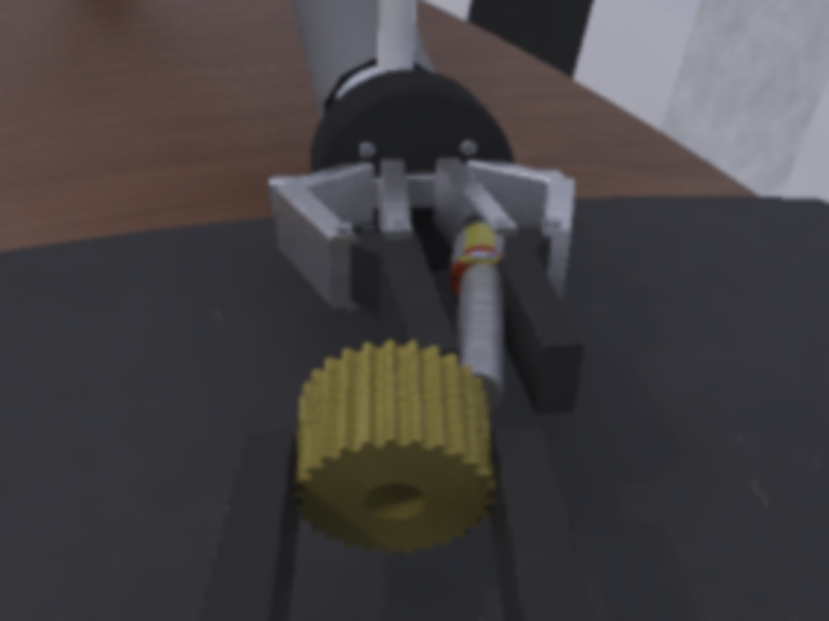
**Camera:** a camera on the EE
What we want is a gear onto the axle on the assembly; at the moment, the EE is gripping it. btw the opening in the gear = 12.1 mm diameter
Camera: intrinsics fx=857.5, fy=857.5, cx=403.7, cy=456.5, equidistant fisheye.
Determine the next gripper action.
Swing the gear's tail end 8.0° left and 13.7° closer to the camera, pivoting on its leading end. Move the gear 17 mm right and 2 mm closer to the camera. Then guide it straight on.
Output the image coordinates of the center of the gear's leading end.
(393, 406)
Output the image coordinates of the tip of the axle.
(476, 395)
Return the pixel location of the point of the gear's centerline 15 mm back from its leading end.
(394, 464)
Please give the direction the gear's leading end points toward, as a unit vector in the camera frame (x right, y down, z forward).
[-0.02, -0.80, 0.60]
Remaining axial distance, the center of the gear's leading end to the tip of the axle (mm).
5 mm
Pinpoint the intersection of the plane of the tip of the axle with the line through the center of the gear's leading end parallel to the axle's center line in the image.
(396, 391)
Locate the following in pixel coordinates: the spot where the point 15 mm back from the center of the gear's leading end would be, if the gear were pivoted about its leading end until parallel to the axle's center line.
(384, 450)
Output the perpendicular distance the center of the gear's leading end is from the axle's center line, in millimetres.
17
